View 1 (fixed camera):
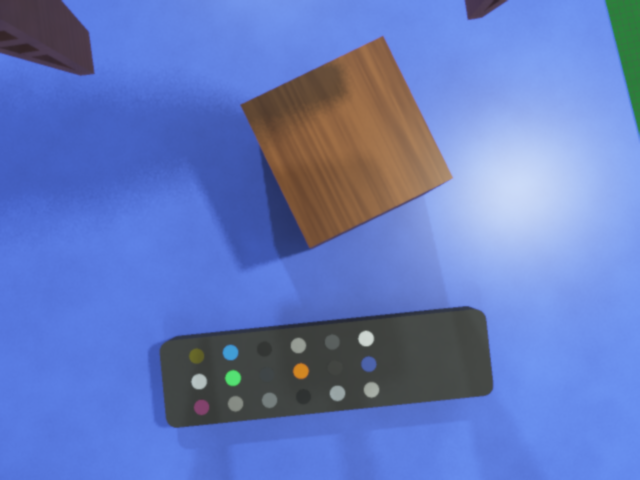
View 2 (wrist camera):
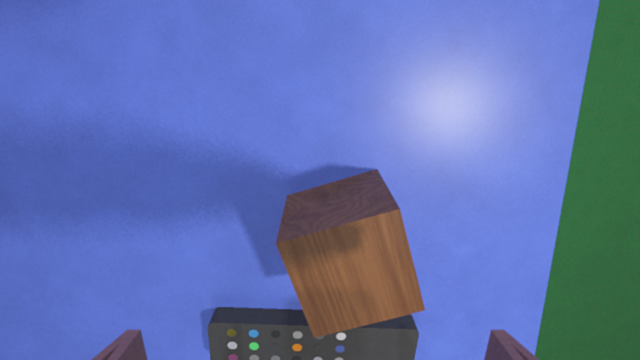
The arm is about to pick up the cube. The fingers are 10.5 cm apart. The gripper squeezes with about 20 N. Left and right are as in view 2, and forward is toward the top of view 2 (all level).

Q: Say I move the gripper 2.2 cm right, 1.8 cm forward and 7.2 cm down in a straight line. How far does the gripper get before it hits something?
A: All the way
